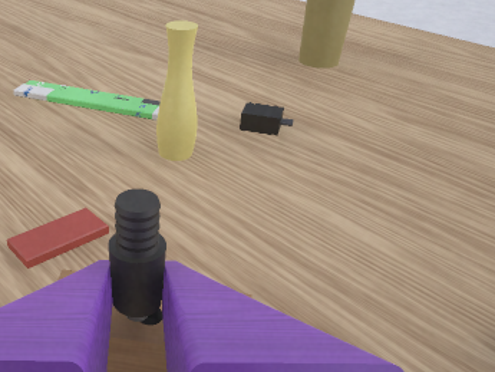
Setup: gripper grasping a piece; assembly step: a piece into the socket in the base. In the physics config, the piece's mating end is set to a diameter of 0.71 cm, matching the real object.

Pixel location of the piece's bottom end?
(137, 313)

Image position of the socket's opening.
(149, 315)

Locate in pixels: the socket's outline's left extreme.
(136, 314)

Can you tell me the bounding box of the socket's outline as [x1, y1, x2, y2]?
[136, 305, 163, 325]

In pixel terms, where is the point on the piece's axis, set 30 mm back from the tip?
(137, 228)

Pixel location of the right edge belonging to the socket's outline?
(163, 315)

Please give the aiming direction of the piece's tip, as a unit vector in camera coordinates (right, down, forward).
[0.01, 0.81, 0.59]

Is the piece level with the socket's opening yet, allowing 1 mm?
No

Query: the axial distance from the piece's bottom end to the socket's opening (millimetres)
2.9 mm

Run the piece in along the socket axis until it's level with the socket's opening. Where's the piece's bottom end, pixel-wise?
(137, 320)

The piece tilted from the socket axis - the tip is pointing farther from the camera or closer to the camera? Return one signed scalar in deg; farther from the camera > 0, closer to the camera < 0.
0

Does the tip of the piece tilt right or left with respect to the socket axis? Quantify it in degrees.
0 degrees

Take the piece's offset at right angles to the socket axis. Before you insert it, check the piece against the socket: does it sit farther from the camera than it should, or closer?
Closer

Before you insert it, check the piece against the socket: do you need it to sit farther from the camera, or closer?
Farther
